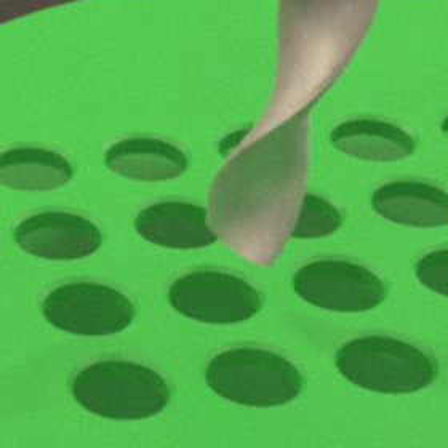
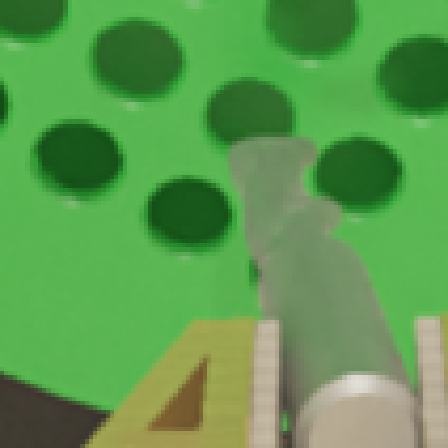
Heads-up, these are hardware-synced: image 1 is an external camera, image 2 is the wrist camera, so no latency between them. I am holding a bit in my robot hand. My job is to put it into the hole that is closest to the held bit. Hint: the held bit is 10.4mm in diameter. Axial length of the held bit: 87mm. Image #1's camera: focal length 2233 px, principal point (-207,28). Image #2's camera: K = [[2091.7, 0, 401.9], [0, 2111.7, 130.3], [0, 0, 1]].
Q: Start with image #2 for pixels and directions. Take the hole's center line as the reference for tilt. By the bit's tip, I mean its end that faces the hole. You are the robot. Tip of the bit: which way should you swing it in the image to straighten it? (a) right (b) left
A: a
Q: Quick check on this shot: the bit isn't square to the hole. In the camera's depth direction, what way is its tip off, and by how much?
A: Away from the camera, 13°
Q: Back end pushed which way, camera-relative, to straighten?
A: Away from the camera.
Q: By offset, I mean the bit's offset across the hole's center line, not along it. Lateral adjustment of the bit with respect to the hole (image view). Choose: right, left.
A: Left
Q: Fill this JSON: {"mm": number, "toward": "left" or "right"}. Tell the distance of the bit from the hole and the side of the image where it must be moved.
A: {"mm": 3, "toward": "left"}
